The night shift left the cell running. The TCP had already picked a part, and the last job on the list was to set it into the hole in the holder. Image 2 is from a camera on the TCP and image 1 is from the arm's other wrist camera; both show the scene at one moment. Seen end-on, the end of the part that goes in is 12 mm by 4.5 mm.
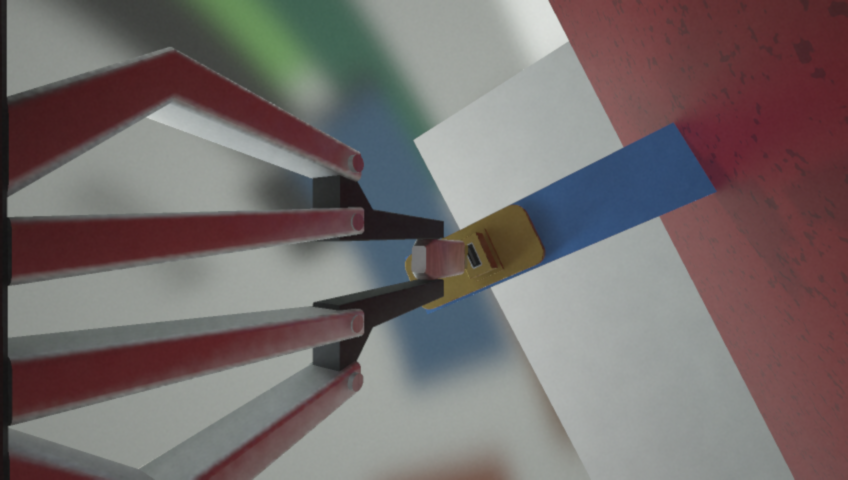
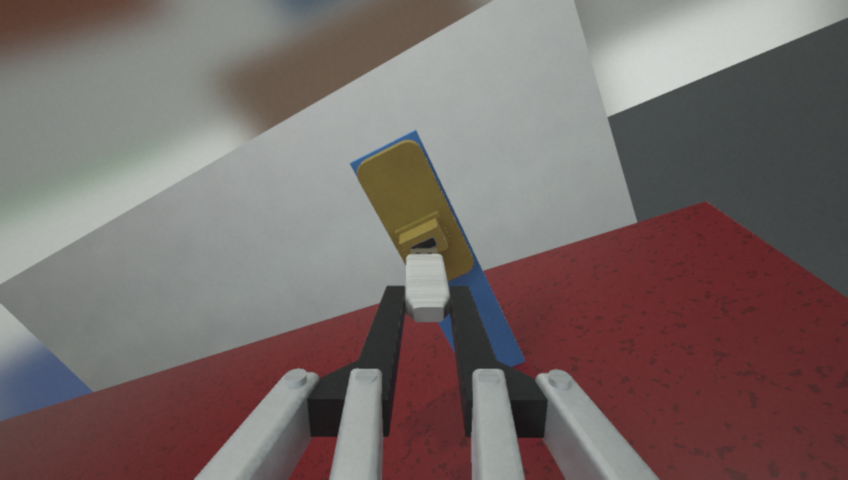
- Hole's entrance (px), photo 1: [472, 255]
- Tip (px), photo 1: [463, 256]
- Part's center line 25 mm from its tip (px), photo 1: [445, 257]
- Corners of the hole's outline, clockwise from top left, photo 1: [464, 247], [471, 243], [481, 264], [473, 268]
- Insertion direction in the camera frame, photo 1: [0.41, 0.04, 0.91]
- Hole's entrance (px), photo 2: [424, 246]
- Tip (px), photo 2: [423, 252]
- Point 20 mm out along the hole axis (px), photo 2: [425, 262]
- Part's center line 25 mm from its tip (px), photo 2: [425, 276]
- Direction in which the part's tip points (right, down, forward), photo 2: [-0.04, -0.34, 0.94]
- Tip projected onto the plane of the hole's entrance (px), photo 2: [422, 243]
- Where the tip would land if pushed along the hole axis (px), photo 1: [470, 256]
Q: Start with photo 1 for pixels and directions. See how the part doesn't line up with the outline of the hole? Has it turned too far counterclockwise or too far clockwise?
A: clockwise
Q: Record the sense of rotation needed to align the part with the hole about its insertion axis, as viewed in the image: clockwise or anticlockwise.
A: anticlockwise
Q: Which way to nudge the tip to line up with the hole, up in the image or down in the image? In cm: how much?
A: 0.05 cm up
